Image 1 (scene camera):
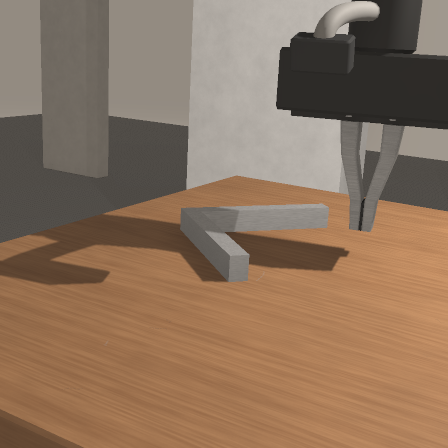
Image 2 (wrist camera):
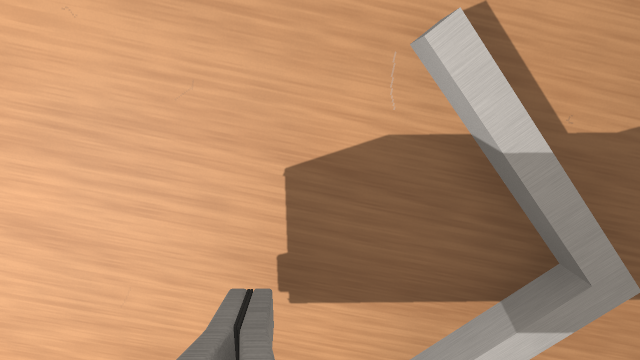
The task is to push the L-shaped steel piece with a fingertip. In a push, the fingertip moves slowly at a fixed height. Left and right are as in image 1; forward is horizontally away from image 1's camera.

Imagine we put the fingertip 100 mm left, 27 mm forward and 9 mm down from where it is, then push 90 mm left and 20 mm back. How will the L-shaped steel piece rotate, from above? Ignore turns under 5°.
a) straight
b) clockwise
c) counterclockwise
a
